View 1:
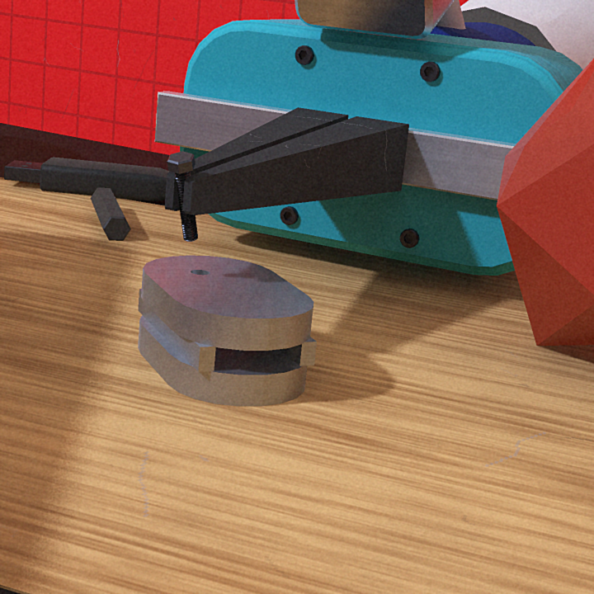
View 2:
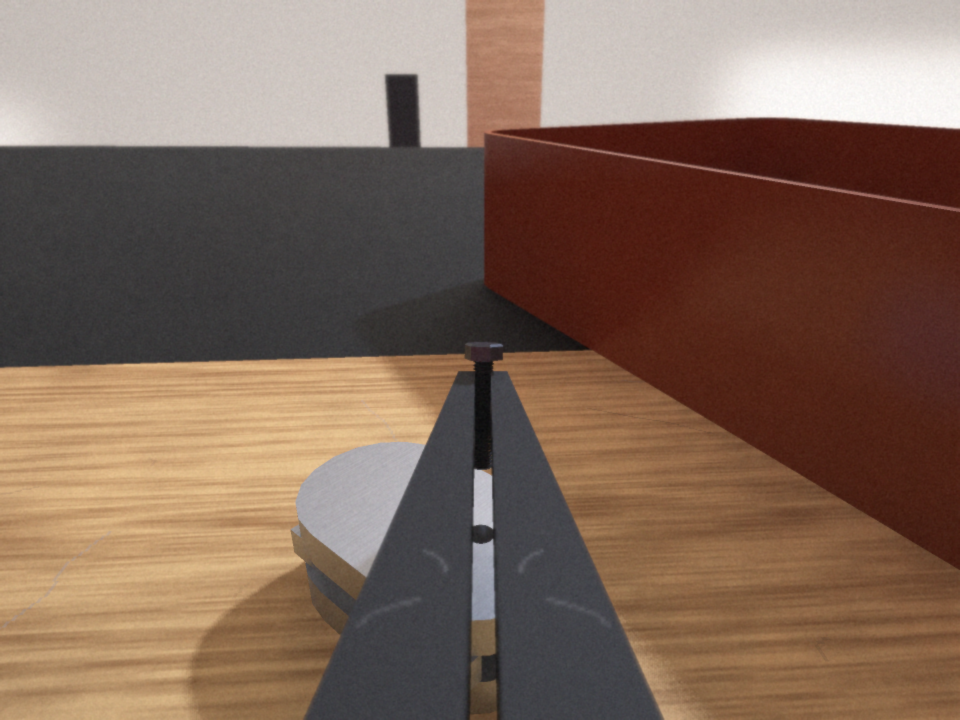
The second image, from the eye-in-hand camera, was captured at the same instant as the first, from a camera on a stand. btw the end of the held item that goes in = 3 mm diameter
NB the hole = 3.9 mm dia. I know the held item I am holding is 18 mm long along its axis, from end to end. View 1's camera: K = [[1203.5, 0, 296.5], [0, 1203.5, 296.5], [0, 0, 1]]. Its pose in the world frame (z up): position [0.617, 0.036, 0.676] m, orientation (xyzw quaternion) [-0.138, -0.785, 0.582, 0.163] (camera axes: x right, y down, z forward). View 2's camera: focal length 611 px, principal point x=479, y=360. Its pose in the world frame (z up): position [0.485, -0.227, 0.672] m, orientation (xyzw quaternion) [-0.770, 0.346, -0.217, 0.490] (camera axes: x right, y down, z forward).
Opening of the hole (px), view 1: x=200, y=272
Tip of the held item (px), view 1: x=190, y=238
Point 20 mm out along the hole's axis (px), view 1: x=207, y=173
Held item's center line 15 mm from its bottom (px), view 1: x=182, y=168
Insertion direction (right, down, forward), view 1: [-0.09, 0.96, 0.27]
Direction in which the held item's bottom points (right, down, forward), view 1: [0.06, 0.84, 0.53]
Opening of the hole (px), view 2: x=480, y=534
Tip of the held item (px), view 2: x=481, y=467
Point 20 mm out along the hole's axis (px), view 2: x=480, y=408
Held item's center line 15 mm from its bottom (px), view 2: x=483, y=361
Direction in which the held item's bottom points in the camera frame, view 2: [-0.02, 0.99, 0.11]
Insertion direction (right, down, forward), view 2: [0.00, 0.90, 0.43]
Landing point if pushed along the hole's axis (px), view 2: x=481, y=511
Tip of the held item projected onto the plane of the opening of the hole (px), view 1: x=188, y=276

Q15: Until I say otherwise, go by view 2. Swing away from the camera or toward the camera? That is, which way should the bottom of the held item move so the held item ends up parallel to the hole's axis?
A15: Away

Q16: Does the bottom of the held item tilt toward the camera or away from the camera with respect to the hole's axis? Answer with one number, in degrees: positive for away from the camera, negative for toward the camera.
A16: -19

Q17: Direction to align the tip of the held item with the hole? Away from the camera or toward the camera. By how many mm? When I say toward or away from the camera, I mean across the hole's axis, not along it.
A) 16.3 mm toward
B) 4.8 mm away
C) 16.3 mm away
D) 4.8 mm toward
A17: D

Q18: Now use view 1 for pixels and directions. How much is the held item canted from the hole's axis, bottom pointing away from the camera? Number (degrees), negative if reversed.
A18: 16

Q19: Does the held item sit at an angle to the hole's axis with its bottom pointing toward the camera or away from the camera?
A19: Away
